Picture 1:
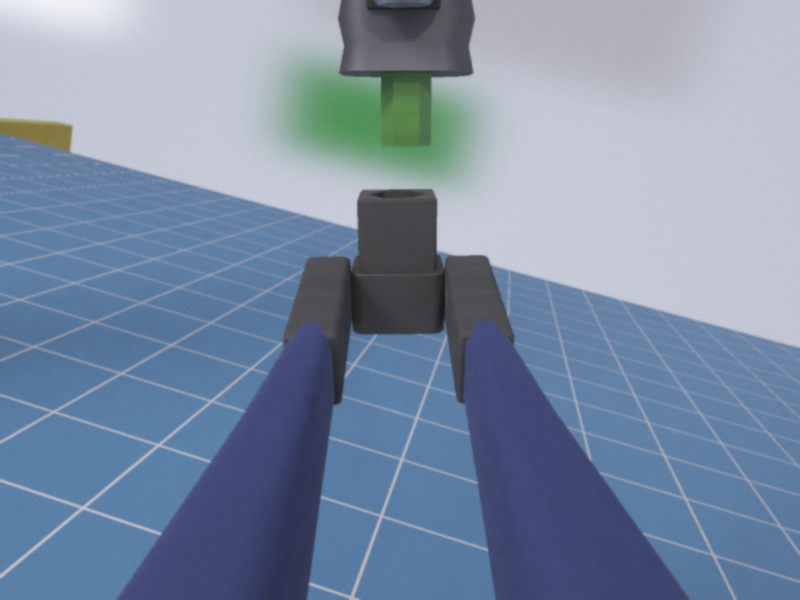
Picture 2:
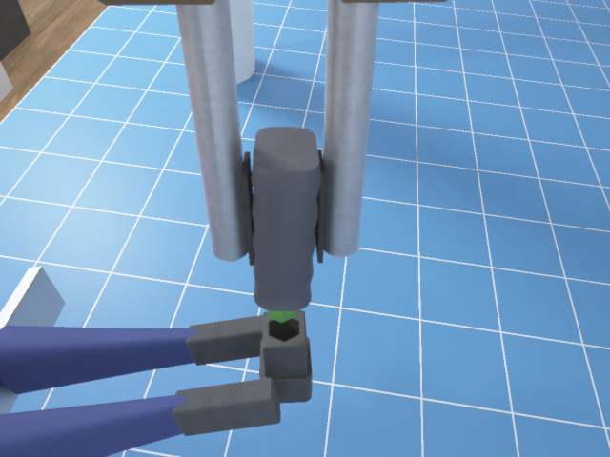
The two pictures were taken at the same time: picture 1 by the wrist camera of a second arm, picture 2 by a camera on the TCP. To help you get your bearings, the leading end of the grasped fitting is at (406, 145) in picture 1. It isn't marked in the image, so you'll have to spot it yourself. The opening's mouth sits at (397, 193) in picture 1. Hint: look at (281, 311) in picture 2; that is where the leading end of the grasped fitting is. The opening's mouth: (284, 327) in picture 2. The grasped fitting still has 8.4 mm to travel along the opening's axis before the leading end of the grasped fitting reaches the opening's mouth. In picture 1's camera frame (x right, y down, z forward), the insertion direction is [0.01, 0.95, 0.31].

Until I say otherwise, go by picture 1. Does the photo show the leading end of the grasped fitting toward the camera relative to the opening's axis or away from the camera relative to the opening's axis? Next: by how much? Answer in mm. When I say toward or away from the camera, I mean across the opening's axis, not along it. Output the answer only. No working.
0.6 mm toward
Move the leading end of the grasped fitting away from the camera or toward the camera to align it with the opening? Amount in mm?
0.6 mm away
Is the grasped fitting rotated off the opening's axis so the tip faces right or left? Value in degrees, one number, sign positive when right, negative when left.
-0.5
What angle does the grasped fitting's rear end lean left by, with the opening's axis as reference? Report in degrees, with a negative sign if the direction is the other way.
-0.5
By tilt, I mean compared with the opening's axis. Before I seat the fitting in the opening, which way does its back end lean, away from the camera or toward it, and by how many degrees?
Away from the camera, by 2.9 degrees.
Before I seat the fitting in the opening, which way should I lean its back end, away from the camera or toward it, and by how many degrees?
Toward the camera, by 2.9 degrees.
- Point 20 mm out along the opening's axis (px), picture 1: (395, 75)
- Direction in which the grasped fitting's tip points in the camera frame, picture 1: [0.00, 0.97, 0.26]
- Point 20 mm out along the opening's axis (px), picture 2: (282, 275)
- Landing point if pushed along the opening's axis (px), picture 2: (282, 332)
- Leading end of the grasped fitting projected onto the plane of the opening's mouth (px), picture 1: (406, 194)
